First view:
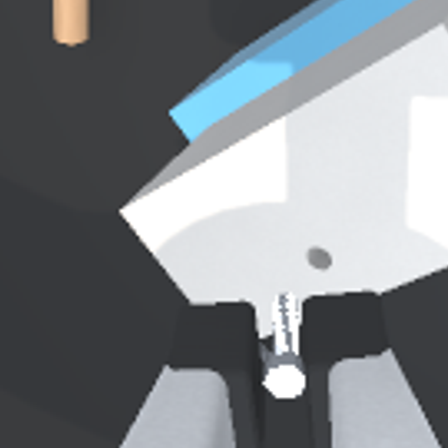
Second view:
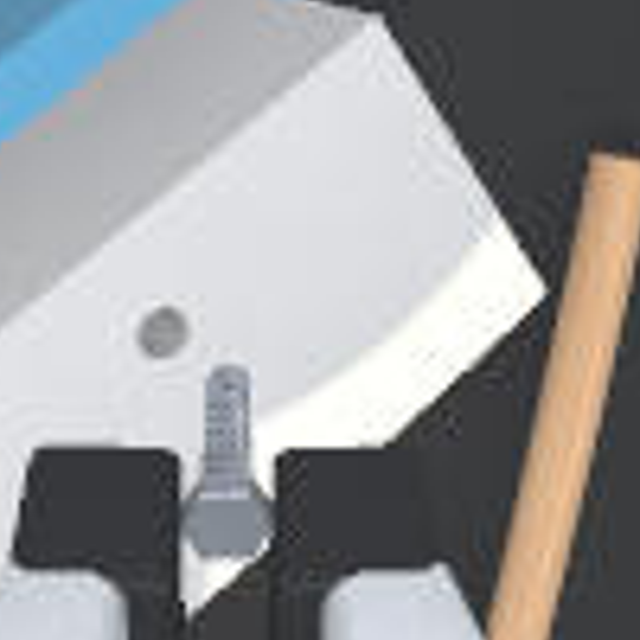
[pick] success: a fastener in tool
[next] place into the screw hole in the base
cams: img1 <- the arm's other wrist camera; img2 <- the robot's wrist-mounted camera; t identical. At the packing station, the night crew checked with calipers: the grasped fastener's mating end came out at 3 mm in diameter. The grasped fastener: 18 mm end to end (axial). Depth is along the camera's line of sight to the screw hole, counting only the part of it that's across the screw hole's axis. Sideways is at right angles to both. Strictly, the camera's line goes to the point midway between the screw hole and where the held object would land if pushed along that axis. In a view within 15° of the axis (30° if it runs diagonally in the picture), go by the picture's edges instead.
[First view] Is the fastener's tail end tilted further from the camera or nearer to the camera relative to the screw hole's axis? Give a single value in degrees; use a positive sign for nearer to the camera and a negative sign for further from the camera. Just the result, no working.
21
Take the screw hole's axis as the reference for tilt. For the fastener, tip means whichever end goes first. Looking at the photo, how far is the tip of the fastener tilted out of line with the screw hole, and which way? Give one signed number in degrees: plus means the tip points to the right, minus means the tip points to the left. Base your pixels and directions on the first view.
-17°
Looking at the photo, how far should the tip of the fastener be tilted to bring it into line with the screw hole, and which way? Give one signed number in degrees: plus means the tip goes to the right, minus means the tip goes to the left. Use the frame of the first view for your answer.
17°
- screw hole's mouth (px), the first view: [319, 258]
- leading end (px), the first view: [286, 302]
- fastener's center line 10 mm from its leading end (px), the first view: [285, 344]
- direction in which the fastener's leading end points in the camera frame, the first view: [0.00, -0.25, 0.97]
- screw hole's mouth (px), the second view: [163, 334]
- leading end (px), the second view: [228, 383]
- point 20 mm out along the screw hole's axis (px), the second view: [293, 424]
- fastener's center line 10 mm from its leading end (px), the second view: [227, 459]
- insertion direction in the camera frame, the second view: [-0.43, -0.10, 0.90]
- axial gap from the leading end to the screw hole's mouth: 10.6 mm
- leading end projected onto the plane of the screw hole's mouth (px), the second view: [163, 338]
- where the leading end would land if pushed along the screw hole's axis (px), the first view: [318, 256]
